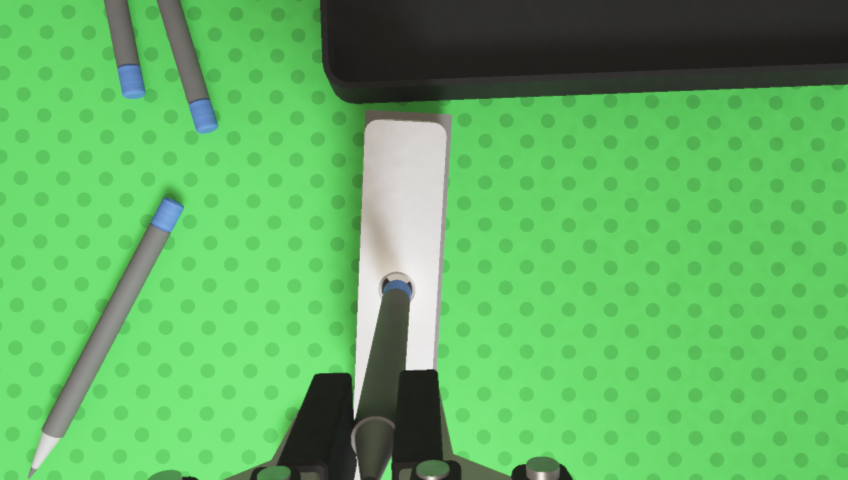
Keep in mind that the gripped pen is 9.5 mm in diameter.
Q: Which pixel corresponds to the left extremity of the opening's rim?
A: [381, 289]

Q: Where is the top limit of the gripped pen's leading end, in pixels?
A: [397, 281]

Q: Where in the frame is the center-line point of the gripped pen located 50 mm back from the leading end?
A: [390, 338]

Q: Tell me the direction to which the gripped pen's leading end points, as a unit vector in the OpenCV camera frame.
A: [0.00, -0.18, 0.98]

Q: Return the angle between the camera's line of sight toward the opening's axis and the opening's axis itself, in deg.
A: 15 degrees

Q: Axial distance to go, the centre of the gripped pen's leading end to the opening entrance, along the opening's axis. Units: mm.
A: Hard to tell from nearly end-on: roughly 0 to 8 mm. A look from the side would help.

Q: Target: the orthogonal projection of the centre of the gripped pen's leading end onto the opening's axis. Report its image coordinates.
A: [396, 290]

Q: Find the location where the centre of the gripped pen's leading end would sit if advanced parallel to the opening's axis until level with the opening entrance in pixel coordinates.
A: [397, 292]

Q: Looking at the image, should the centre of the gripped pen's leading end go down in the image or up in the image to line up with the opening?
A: Up

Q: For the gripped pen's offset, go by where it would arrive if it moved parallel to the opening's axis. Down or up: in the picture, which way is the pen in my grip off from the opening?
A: down

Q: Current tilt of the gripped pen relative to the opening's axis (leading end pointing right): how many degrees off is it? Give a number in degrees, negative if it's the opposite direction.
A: 0

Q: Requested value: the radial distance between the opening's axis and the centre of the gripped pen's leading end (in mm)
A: 0.8 mm
